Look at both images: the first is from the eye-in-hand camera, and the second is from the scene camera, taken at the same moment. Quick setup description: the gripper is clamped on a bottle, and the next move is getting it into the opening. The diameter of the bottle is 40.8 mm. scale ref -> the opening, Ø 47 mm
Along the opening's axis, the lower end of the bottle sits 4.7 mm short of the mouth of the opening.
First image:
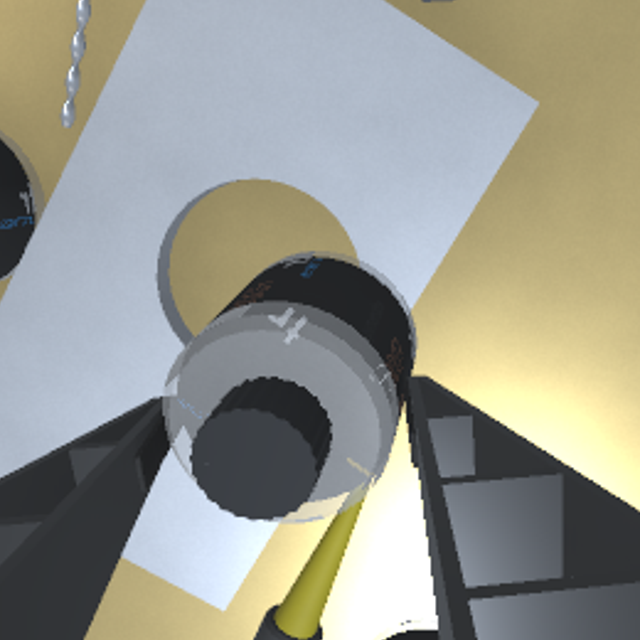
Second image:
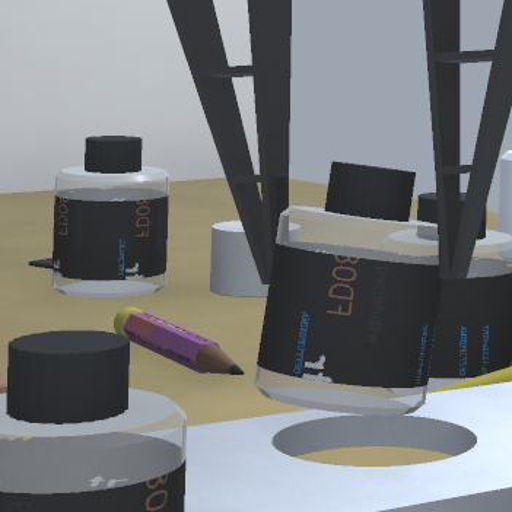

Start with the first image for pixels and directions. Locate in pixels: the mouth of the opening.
(259, 283)
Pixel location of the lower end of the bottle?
(327, 336)
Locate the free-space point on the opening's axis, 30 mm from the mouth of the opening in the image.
(220, 309)
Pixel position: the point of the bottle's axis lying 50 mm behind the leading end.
(264, 446)
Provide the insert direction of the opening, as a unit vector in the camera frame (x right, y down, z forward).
[0.01, -0.24, 0.97]
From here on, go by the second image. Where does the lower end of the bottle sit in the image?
(338, 401)
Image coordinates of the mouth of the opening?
(375, 439)
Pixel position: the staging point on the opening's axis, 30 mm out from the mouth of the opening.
(379, 309)
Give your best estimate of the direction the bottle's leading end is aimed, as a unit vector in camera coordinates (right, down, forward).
[-0.13, 0.99, -0.11]
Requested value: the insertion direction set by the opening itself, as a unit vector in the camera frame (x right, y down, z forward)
[-0.03, 1.00, 0.00]
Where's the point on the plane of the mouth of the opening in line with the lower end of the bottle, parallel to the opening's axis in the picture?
(338, 420)
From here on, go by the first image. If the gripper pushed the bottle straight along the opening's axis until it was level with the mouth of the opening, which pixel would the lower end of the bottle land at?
(331, 331)
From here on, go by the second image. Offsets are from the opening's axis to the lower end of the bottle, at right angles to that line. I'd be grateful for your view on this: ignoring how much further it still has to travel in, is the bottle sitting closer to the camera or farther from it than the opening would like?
farther
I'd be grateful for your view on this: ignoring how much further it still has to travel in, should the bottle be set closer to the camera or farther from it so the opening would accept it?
closer
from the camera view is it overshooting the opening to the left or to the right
to the left
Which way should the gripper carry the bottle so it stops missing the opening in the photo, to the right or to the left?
It should carry it to the right.
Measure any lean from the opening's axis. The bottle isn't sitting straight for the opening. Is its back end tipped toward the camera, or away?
Away
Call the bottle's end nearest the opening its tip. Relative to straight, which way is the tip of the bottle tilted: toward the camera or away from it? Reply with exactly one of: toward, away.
toward
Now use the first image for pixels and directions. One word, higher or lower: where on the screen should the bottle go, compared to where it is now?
higher
